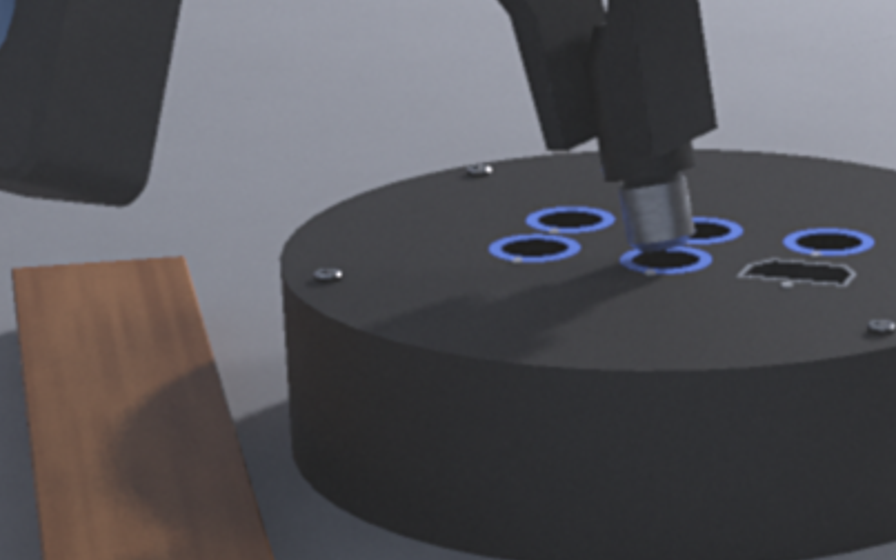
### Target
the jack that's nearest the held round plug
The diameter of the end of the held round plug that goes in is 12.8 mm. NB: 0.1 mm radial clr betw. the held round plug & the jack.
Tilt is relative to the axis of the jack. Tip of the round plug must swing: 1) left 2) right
1
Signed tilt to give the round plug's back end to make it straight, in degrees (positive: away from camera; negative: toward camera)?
-10.3°
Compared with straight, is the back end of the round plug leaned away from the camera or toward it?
Away from the camera
